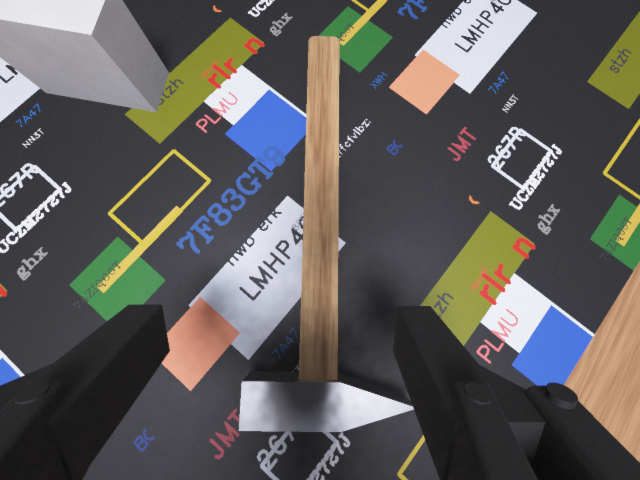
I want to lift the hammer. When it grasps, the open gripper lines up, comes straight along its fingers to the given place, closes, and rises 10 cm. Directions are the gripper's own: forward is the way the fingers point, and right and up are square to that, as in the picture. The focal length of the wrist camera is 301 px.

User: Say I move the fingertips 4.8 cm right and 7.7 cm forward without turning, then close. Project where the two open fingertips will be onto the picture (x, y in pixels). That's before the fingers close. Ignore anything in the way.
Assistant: (323, 244) and (448, 245)

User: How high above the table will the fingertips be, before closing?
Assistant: 1.0 cm

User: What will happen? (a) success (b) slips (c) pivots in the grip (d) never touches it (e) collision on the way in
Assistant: e

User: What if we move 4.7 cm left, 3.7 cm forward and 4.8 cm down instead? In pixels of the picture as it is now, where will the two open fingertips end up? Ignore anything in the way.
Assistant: (115, 369) and (264, 369)

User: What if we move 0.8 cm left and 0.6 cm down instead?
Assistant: (142, 346) and (367, 347)

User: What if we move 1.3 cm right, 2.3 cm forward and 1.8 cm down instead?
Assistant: (236, 333) and (411, 334)

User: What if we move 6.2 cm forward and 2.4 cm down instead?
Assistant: (229, 296) and (361, 296)

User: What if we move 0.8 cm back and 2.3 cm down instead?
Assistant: (165, 409) and (394, 409)

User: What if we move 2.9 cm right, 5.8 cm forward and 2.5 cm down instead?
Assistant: (285, 303) and (418, 303)

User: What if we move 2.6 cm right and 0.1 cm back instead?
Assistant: (254, 331) and (484, 332)
